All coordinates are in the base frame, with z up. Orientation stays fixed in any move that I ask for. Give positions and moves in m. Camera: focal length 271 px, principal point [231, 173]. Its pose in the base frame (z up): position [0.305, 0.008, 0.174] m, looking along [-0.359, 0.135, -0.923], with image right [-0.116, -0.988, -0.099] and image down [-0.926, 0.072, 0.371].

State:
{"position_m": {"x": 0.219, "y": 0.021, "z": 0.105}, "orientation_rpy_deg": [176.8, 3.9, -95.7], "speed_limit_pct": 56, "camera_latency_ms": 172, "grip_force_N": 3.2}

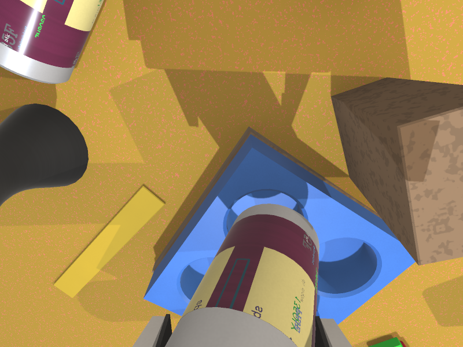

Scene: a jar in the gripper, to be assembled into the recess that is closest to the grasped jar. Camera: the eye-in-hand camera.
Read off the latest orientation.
[176.8, 3.9, -95.7]
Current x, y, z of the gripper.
{"x": 0.219, "y": 0.021, "z": 0.105}
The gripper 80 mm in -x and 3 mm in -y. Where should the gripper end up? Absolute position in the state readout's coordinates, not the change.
{"x": 0.139, "y": 0.018, "z": 0.105}
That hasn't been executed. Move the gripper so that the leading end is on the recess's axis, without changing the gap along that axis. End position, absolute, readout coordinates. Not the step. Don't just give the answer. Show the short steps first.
Now at {"x": 0.219, "y": 0.021, "z": 0.105}
Move by {"x": -0.007, "y": 0.003, "z": 0.000}
x: 0.219 - 0.007 = 0.212
y: 0.021 + 0.003 = 0.024
z: 0.105 + 0.000 = 0.105
Answer: {"x": 0.212, "y": 0.024, "z": 0.105}
